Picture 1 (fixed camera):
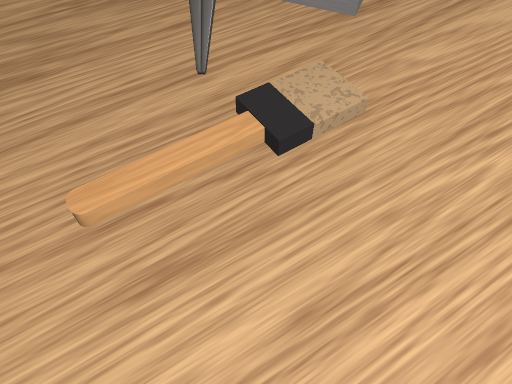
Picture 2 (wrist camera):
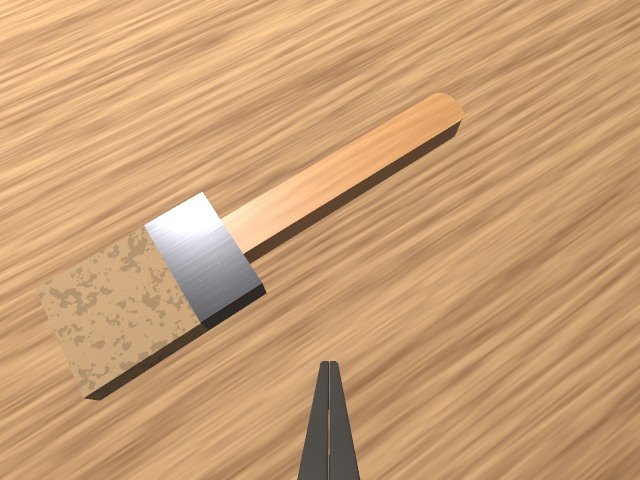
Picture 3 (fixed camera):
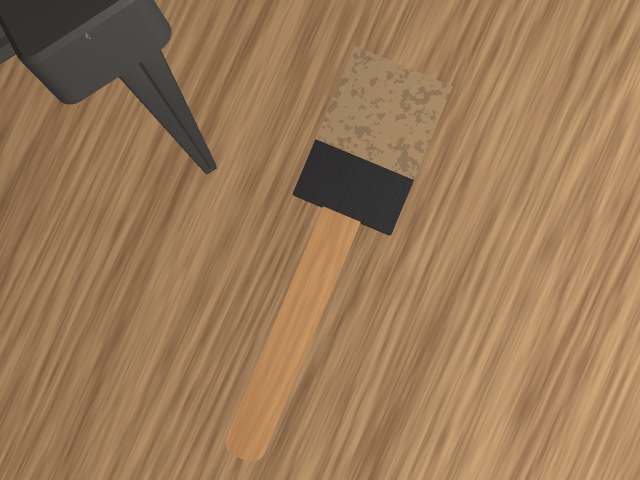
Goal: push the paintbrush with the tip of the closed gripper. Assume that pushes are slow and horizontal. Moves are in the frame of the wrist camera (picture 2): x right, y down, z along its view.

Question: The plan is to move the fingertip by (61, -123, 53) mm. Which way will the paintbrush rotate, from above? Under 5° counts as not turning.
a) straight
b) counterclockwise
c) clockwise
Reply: b

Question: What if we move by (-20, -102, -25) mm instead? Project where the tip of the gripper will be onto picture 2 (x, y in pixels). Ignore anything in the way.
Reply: (263, 44)

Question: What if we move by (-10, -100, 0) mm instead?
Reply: (301, 81)
